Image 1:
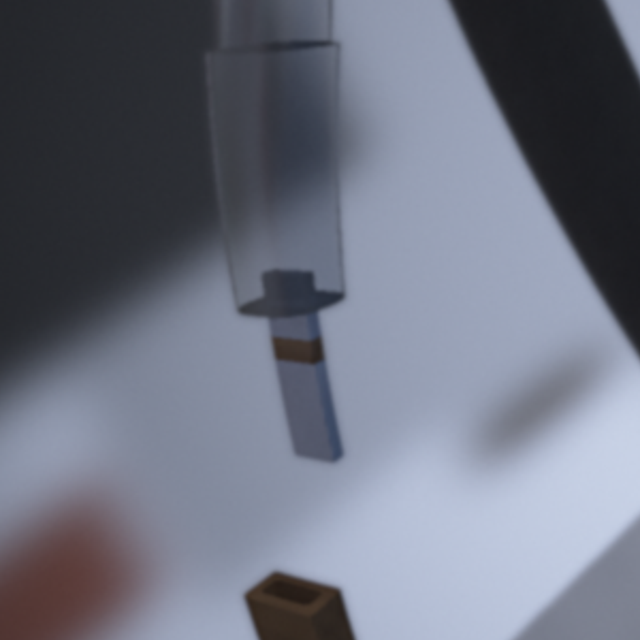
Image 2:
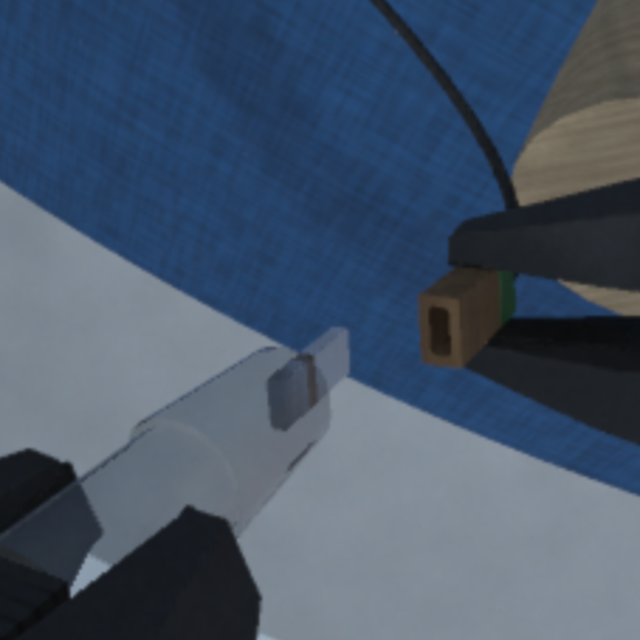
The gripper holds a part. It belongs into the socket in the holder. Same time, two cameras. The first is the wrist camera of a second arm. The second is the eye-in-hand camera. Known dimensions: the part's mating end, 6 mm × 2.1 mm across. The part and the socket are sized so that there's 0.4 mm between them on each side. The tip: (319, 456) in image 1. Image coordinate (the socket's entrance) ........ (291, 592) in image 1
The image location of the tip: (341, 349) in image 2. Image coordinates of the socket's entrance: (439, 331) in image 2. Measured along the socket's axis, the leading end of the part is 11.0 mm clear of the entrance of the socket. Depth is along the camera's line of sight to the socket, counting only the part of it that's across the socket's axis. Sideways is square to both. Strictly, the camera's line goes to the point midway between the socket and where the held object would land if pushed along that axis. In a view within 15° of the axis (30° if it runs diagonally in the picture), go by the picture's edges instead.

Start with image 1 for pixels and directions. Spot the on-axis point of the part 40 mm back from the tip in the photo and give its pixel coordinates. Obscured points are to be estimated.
(273, 46)

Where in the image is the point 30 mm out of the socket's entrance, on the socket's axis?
(230, 286)

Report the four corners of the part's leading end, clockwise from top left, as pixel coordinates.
(293, 456), (304, 448), (346, 456), (334, 464)

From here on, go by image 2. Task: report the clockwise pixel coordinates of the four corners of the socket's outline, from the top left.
(428, 305), (449, 308), (451, 357), (431, 354)

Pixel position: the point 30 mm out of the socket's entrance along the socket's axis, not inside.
(341, 419)

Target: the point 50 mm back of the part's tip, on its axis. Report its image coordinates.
(127, 534)

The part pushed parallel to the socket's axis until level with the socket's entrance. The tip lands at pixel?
(377, 322)

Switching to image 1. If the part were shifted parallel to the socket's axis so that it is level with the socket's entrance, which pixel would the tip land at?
(340, 552)

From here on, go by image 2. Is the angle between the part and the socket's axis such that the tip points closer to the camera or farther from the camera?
Farther

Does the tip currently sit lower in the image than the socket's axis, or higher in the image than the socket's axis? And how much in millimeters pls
Higher, 6 mm

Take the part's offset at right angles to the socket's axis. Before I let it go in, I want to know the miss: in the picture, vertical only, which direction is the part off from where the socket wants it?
Up

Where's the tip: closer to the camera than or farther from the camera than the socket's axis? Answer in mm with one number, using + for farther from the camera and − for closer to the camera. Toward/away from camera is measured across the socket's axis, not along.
7

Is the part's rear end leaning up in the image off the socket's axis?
No

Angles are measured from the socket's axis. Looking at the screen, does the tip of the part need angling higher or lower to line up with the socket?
Lower

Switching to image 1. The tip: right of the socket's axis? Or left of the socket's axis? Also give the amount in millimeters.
Right, 6 mm
